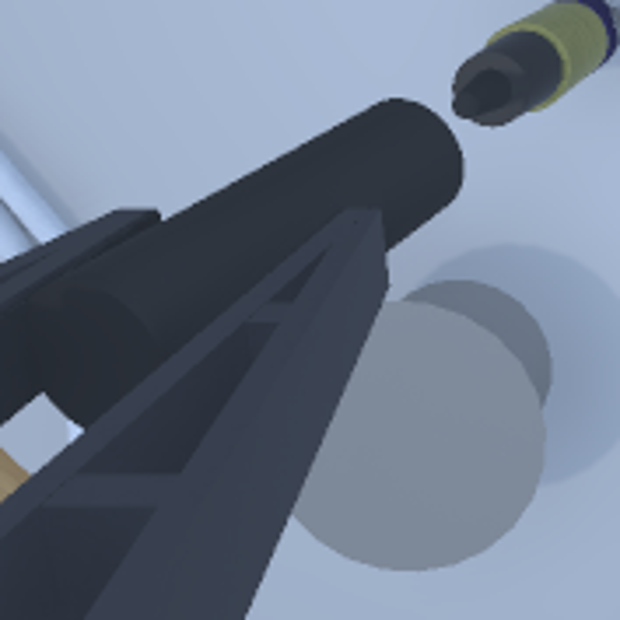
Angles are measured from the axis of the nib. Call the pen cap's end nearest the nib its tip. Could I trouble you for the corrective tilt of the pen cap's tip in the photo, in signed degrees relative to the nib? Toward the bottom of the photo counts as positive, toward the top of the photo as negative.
+8°
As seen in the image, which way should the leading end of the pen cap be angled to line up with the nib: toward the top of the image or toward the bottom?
bottom
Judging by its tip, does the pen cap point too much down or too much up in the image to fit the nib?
up
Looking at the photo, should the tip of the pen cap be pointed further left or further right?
It should be pointed further left.
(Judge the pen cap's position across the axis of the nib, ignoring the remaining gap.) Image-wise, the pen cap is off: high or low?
Low
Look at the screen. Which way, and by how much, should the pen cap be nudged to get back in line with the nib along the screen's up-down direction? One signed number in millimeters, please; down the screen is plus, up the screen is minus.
-1.7 mm
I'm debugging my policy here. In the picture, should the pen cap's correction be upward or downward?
Upward
